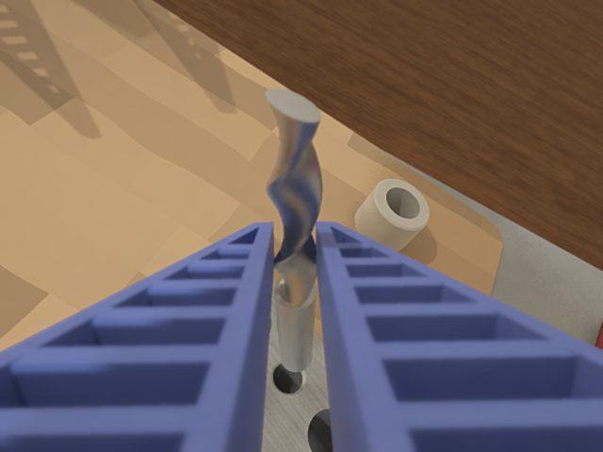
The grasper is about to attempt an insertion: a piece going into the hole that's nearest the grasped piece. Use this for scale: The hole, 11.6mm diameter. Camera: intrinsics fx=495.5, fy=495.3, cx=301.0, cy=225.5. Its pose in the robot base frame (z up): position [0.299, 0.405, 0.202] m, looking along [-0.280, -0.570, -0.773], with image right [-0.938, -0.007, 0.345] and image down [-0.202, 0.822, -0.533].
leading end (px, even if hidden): (296, 357)
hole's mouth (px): (288, 377)
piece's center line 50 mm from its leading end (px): (295, 287)
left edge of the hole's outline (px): (273, 375)
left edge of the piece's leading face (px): (283, 357)
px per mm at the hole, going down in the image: 2.7
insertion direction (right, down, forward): [-0.35, 0.53, 0.77]
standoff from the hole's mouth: 19.5 mm
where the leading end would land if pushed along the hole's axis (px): (278, 374)

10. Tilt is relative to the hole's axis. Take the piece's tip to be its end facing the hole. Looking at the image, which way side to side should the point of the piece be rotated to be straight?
Left

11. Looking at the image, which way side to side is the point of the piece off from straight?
Right

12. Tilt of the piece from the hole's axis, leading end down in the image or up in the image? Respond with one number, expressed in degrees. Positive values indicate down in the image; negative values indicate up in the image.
0

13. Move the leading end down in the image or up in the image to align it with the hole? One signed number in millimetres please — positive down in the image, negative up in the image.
0.3

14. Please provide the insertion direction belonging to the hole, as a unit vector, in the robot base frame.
[0.00, 0.00, -1.00]

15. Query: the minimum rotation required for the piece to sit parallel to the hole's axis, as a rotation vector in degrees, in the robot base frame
[0, -20, 0]
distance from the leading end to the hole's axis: 4.1 mm
